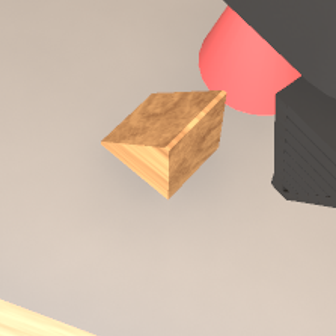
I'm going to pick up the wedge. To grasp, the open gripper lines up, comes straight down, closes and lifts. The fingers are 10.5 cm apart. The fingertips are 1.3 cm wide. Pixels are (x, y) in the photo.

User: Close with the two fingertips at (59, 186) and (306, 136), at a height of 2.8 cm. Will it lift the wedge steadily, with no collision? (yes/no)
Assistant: no
